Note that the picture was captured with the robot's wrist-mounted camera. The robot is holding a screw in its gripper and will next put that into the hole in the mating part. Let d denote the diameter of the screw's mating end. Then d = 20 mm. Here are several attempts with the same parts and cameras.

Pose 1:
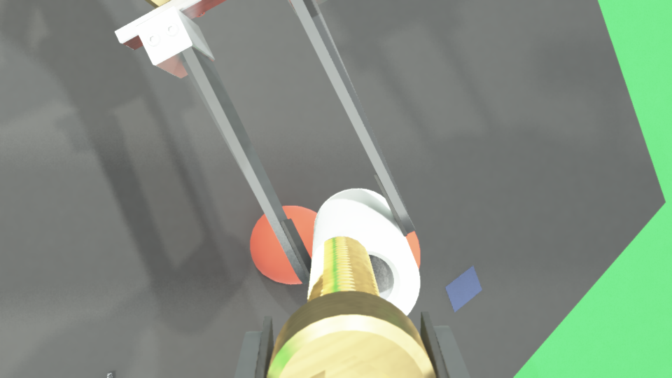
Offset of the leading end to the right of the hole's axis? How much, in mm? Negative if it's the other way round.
-7.4
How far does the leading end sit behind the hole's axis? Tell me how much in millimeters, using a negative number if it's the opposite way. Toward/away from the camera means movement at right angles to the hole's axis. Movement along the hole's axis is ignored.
-10.3
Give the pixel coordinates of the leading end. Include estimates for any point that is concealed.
(341, 263)
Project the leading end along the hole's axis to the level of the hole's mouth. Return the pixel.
(340, 258)
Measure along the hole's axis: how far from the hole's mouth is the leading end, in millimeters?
4.8 mm

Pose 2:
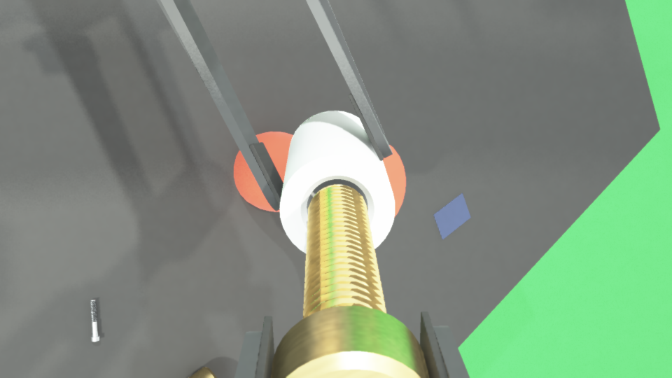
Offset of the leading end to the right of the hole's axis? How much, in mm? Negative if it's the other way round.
0.0
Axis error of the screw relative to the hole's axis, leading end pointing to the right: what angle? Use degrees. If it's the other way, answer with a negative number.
0
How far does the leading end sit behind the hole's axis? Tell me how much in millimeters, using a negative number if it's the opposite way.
0.0
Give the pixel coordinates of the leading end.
(337, 210)
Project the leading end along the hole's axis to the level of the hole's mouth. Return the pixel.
(337, 210)
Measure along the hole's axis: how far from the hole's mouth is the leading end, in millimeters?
0.6 mm

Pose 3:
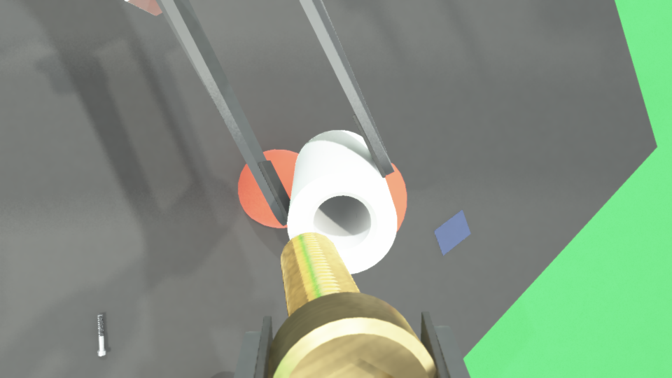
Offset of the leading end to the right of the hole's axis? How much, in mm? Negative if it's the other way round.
-11.5
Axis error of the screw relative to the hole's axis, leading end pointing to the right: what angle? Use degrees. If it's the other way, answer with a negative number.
-6
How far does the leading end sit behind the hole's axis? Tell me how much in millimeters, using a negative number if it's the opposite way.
8.0
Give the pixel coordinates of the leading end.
(309, 259)
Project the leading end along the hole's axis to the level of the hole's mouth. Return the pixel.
(309, 246)
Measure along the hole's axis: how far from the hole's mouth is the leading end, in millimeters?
10.5 mm

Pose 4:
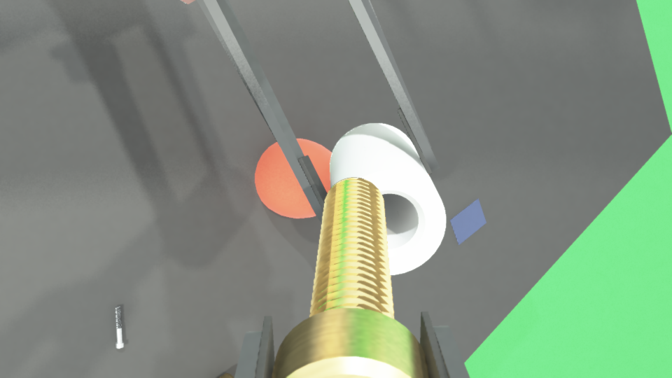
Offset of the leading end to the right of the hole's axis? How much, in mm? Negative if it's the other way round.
-9.9
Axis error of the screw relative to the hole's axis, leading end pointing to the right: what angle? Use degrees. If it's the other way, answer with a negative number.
4
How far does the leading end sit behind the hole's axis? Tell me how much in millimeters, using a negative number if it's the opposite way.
-10.1
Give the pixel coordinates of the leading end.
(354, 203)
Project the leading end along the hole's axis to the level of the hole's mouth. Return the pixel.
(354, 202)
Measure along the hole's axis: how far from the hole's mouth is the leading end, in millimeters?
0.8 mm

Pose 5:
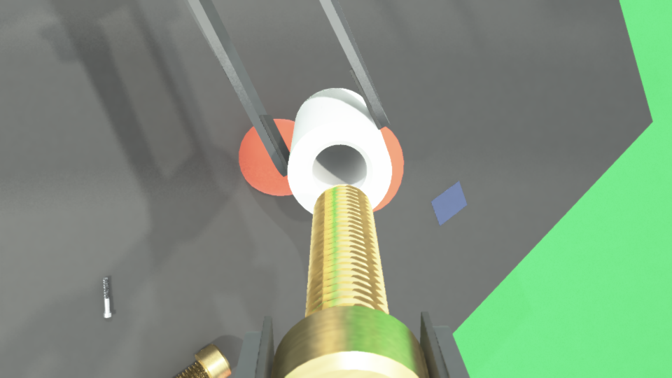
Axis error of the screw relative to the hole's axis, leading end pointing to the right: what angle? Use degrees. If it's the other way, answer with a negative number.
1
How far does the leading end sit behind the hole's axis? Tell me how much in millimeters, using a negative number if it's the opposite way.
4.6
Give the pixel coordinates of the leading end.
(342, 210)
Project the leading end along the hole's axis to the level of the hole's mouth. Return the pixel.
(340, 184)
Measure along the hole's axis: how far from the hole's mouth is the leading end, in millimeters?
25.8 mm

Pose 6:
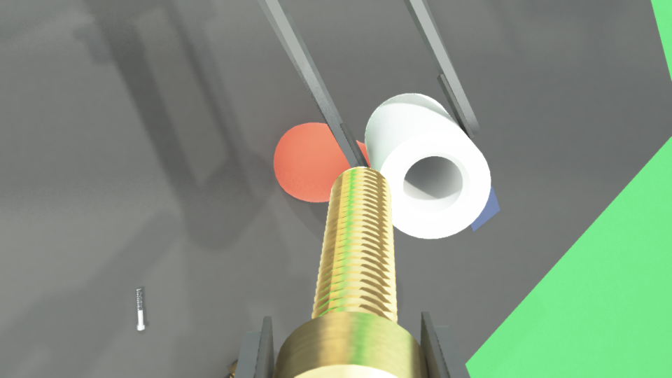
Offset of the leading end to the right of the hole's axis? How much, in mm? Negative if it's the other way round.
-23.4
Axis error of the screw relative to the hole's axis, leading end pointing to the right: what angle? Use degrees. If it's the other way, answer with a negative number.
6
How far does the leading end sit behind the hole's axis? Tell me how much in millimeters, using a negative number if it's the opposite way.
-8.7
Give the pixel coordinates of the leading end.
(361, 192)
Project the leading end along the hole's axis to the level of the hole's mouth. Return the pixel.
(360, 186)
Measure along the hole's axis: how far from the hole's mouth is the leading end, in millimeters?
6.0 mm

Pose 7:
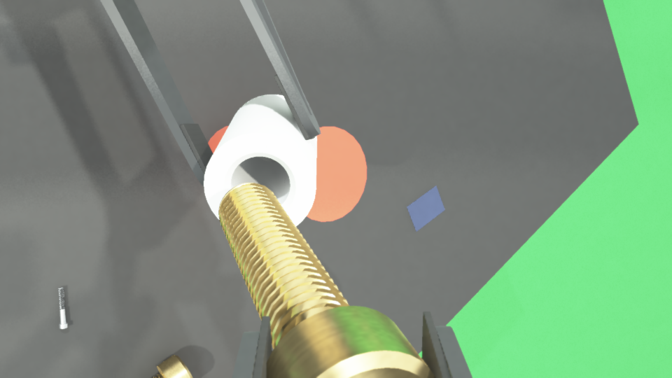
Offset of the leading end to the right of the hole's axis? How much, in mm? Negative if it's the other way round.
-1.9
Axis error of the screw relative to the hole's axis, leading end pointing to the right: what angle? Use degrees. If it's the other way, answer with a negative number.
-18
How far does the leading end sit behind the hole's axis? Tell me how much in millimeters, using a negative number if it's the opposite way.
3.4
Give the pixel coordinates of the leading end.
(247, 209)
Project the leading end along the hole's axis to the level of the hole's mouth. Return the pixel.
(252, 194)
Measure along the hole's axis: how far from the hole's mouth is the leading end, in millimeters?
14.3 mm

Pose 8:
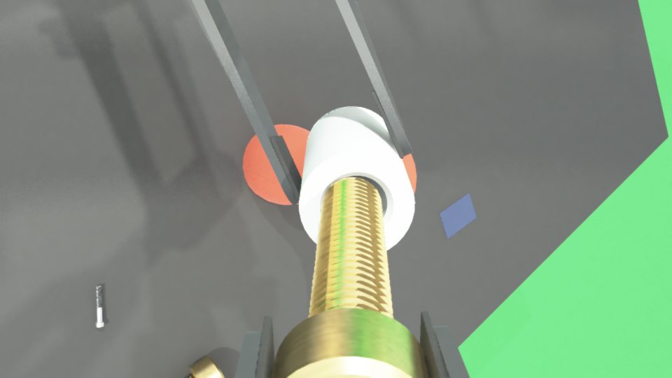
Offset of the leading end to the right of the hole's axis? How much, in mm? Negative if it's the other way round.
-1.5
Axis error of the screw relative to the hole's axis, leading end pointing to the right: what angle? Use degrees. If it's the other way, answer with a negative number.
2
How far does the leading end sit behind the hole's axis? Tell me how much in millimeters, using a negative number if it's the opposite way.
-1.5
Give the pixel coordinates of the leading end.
(352, 203)
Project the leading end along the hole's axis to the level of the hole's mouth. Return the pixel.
(351, 203)
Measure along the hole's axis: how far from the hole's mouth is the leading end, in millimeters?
0.5 mm
